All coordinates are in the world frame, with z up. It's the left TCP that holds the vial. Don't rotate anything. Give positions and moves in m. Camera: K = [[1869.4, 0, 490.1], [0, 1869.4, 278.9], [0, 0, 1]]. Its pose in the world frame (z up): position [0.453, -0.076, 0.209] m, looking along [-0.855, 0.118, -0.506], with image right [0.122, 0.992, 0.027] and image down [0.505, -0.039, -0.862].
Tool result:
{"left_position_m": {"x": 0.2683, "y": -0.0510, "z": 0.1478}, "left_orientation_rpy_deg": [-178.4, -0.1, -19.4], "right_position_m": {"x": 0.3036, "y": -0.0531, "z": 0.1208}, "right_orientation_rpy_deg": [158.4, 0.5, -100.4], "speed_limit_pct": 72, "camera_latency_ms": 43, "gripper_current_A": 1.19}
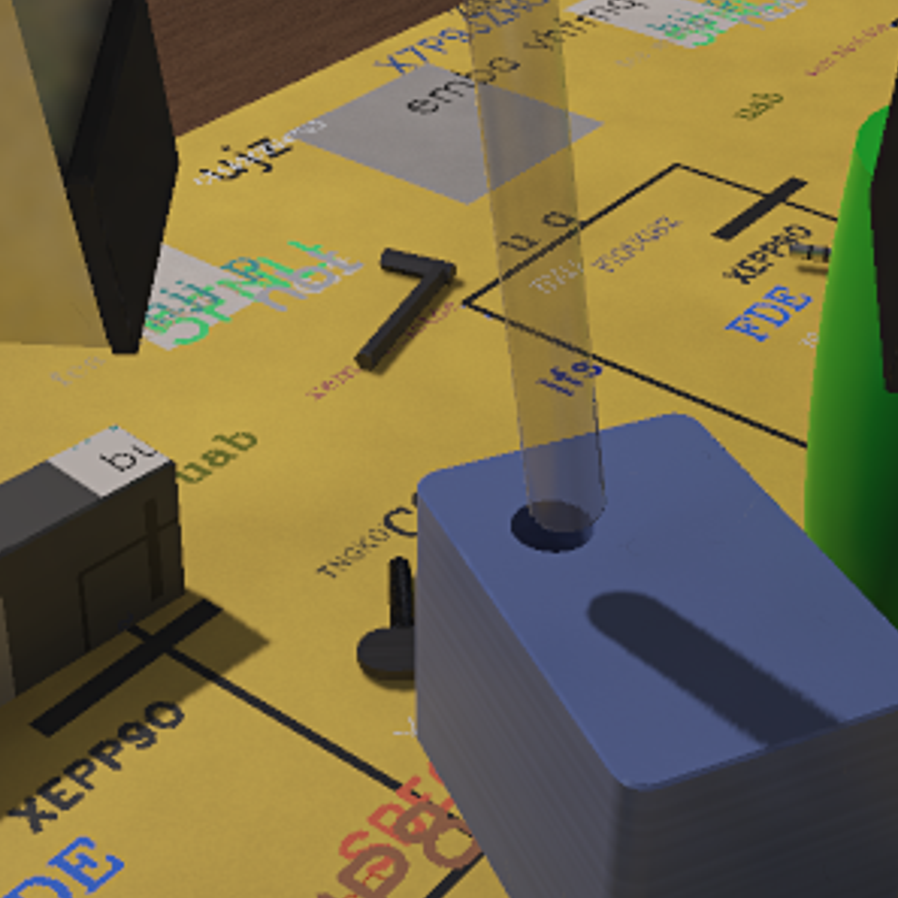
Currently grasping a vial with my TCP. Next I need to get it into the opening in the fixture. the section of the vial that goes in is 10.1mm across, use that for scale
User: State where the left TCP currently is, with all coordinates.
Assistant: {"x": 0.2683, "y": -0.0510, "z": 0.1478}
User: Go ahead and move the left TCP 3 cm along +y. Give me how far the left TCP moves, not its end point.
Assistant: {"x": 0.0000, "y": 0.0300, "z": 0.0000}
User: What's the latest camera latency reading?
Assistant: 43 ms
